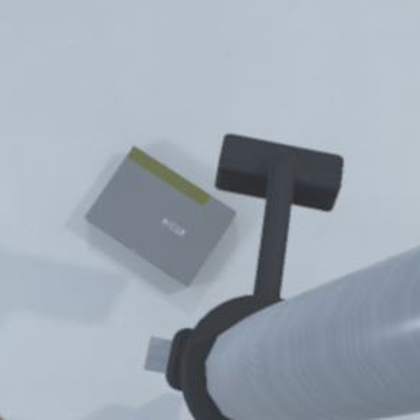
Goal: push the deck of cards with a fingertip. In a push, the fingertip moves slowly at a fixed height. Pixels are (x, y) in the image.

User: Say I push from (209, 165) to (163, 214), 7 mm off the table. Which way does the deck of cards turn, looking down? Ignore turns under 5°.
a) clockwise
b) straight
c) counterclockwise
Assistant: b
